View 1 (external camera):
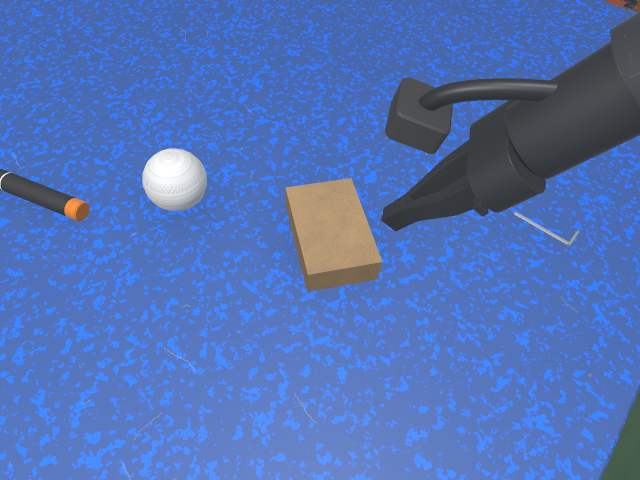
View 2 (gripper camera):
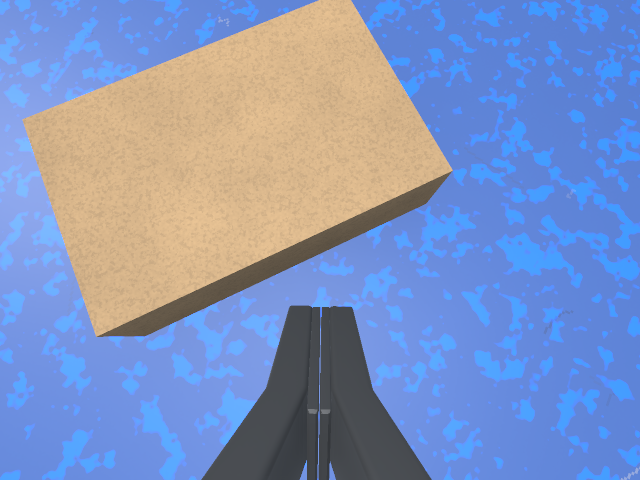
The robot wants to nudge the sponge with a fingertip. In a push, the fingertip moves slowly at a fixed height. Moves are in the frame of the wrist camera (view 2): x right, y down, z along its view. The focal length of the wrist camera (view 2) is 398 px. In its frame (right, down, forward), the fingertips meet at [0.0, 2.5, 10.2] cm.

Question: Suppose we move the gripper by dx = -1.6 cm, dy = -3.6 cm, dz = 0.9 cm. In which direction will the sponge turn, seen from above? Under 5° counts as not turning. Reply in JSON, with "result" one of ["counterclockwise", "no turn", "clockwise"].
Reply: {"result": "no turn"}

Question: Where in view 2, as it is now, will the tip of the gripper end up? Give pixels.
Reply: [263, 199]

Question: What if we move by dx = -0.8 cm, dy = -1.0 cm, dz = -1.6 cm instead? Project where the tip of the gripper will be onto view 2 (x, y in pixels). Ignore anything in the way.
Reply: [282, 309]
